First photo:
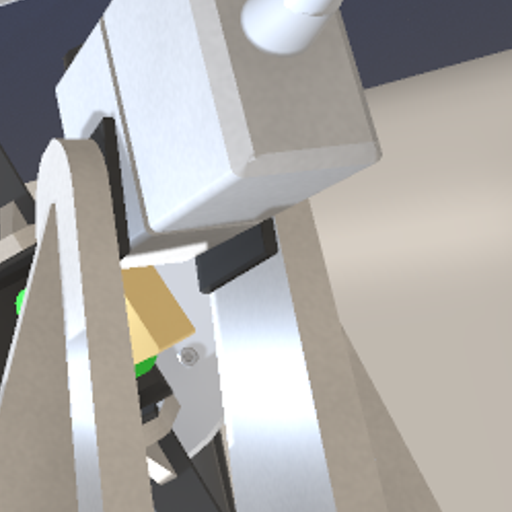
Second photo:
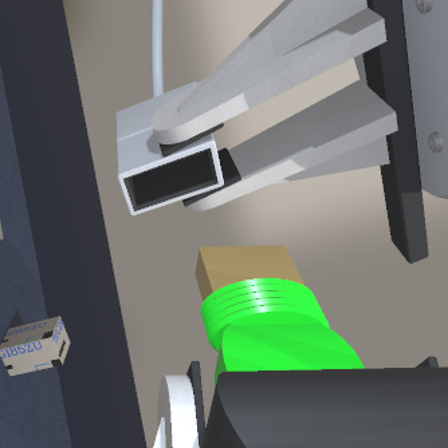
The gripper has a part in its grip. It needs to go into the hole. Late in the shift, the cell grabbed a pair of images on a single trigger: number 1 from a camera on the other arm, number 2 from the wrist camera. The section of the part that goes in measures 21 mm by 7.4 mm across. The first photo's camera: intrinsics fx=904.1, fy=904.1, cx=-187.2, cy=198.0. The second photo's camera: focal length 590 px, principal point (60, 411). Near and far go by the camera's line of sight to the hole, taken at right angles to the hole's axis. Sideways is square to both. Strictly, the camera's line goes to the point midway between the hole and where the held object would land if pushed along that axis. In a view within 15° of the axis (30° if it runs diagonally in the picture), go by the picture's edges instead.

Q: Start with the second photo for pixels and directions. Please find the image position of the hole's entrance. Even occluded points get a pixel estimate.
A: (170, 181)
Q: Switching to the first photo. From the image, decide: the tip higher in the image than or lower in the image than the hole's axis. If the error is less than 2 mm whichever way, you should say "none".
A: Lower
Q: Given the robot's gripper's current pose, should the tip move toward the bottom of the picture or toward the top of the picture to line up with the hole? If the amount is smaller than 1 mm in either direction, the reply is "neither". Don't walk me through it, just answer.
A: Up
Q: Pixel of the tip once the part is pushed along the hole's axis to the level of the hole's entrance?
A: (217, 248)
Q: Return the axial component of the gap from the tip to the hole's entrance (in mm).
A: 29.1
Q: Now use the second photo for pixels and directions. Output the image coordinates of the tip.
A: (238, 258)
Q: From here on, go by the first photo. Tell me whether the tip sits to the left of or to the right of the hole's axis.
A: Right
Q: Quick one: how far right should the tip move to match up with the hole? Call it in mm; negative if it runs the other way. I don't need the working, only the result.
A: -12.0
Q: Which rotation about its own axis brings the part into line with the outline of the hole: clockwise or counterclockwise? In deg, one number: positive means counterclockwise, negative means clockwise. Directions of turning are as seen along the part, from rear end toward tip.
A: +21
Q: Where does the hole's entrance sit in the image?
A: (120, 170)
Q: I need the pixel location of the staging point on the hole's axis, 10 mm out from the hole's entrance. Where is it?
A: (98, 190)
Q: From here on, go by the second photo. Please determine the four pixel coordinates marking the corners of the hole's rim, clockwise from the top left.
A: (127, 180), (207, 152), (214, 181), (136, 207)
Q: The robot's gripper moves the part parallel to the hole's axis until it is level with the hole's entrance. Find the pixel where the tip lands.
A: (222, 200)
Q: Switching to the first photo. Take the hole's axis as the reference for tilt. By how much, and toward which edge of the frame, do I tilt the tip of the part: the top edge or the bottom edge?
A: 3° toward the bottom edge
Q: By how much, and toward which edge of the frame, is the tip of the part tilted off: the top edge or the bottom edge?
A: 3° toward the top edge
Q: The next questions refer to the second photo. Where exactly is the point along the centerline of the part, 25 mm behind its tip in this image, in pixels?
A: (262, 319)
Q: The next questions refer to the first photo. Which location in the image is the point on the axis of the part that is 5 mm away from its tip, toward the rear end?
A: (133, 292)
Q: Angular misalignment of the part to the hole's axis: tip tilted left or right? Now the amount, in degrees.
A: 0°
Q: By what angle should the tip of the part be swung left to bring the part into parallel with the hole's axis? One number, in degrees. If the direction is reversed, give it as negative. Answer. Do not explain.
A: 0
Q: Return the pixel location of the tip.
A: (142, 286)
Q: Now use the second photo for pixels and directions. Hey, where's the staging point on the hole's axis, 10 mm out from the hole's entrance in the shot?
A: (173, 199)
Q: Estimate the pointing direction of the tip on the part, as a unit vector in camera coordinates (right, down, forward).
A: [-0.01, -0.72, 0.69]
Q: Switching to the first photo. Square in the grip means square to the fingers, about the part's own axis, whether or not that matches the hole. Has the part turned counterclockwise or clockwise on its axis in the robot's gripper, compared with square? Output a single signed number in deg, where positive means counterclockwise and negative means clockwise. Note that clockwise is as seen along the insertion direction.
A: -1
